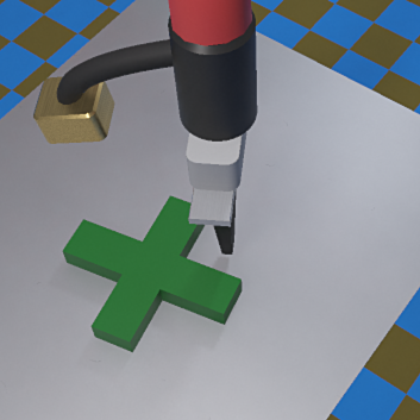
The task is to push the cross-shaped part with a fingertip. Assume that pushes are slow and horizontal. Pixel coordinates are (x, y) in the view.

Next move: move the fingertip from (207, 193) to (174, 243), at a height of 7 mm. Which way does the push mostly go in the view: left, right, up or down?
down

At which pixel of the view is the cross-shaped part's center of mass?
(152, 270)

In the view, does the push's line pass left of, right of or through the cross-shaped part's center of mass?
Through it

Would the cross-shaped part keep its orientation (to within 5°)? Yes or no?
Yes
